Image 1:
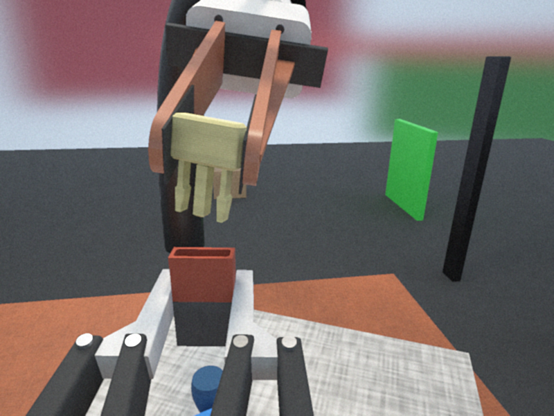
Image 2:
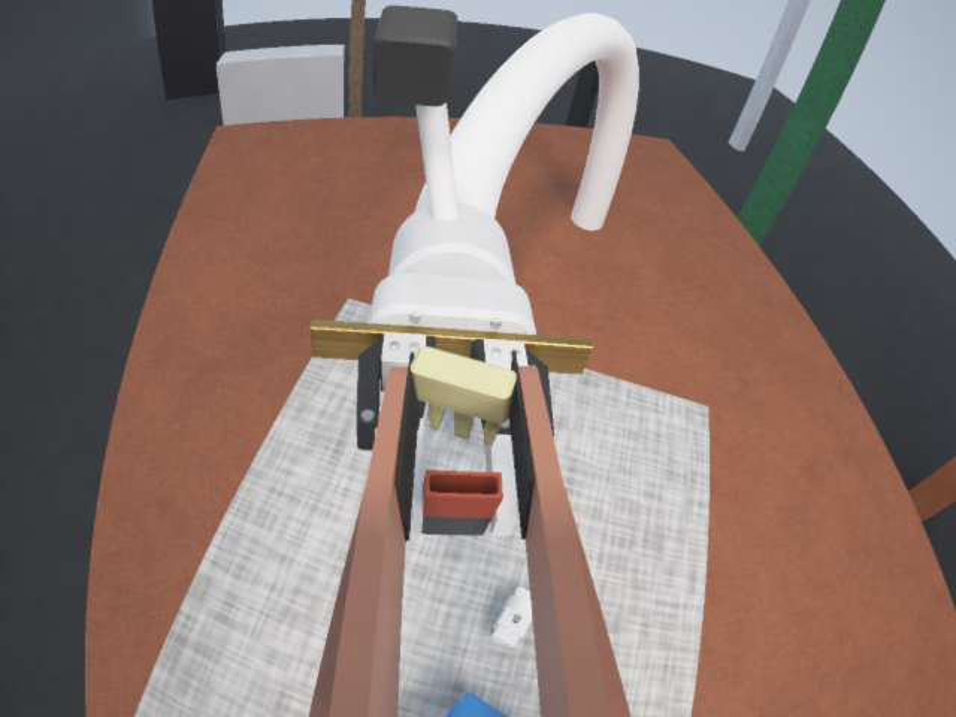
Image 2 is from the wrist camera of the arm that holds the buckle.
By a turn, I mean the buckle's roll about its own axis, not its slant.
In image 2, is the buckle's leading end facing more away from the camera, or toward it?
away

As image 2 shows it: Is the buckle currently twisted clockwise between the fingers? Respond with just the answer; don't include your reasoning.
yes

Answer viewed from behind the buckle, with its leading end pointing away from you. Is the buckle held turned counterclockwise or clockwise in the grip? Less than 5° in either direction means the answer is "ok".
clockwise

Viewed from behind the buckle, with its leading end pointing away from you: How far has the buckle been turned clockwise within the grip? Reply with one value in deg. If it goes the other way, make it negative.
19

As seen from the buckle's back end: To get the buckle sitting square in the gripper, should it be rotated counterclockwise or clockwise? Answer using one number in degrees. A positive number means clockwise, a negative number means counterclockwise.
-19
